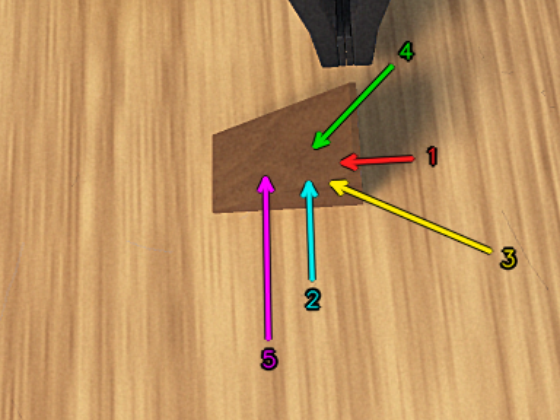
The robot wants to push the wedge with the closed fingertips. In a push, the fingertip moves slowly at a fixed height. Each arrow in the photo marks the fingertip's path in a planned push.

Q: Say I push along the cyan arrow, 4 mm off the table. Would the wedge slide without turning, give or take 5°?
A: Yes.

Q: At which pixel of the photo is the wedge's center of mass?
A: [304, 157]
